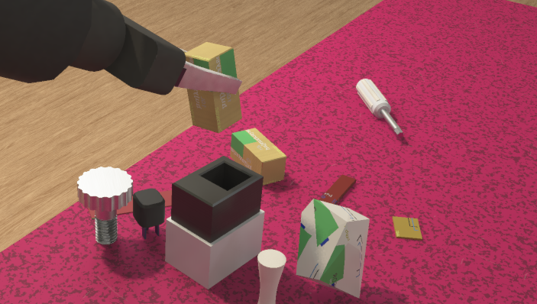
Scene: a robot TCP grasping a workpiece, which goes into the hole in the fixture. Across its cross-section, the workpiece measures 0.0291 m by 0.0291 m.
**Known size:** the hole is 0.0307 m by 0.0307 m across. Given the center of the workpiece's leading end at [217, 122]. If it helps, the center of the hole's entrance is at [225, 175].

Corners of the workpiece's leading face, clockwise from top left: [194, 125], [216, 112], [240, 119], [218, 133]
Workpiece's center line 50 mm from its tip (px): [209, 66]
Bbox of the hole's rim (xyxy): [200, 161, 251, 189]
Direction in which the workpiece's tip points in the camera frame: [0.13, 0.87, 0.47]
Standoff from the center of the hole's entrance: 43.4 mm
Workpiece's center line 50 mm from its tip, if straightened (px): [220, 67]
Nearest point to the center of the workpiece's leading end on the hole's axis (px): [229, 130]
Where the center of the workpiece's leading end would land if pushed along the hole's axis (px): [214, 166]
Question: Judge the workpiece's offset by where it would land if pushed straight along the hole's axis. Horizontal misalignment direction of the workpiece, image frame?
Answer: left
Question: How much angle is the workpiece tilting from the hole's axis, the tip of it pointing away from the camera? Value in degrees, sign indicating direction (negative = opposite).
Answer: -2
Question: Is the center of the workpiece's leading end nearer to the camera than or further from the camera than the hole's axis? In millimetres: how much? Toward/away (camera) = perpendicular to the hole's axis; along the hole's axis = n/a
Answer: Further, 12.1 mm
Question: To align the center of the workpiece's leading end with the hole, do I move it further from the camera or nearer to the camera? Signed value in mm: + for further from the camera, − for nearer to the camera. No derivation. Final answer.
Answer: -12.1
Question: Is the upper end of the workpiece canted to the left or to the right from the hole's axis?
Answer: Left
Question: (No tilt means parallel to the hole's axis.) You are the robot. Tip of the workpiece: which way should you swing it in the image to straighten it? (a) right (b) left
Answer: b
